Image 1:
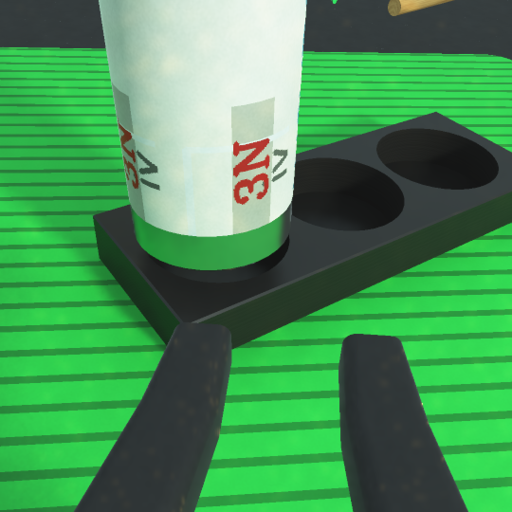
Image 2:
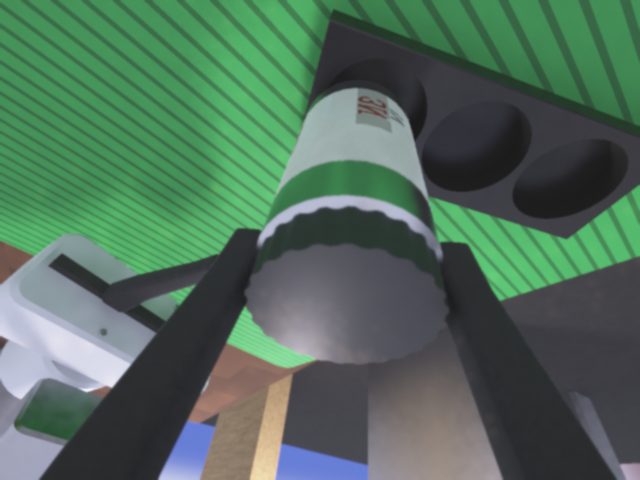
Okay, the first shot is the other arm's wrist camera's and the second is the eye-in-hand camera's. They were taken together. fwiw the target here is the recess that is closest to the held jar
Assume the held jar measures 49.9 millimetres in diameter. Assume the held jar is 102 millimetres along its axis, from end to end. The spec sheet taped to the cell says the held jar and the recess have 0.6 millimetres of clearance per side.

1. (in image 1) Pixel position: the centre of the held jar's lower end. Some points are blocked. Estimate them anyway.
[212, 228]
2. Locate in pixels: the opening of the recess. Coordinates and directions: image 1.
[215, 234]
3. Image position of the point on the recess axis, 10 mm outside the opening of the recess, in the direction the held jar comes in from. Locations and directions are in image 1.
[216, 209]
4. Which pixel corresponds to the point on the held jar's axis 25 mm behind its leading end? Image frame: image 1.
[209, 155]
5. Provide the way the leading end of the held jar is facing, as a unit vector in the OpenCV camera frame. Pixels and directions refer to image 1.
[0.01, 0.72, 0.69]
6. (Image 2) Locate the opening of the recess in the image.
[372, 117]
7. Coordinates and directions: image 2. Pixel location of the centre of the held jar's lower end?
[355, 135]
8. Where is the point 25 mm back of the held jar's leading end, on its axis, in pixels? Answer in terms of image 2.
[353, 160]
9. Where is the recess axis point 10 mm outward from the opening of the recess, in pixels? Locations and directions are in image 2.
[372, 126]
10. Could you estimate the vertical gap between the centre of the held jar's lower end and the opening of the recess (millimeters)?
9
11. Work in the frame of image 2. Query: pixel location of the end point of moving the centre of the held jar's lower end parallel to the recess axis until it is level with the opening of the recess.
[355, 126]
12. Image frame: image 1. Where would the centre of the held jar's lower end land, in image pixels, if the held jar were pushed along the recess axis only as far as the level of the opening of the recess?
[212, 250]
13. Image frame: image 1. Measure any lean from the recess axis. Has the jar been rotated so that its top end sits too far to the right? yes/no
no
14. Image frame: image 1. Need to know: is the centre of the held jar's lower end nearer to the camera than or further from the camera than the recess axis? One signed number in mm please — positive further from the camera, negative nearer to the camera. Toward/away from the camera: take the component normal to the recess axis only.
-9
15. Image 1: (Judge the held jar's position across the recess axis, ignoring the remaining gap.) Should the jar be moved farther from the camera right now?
Yes
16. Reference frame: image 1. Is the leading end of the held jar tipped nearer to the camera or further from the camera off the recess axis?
nearer
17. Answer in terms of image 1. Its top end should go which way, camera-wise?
Toward the camera.
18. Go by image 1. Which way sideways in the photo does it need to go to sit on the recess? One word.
right
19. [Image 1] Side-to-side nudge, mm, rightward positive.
1 mm
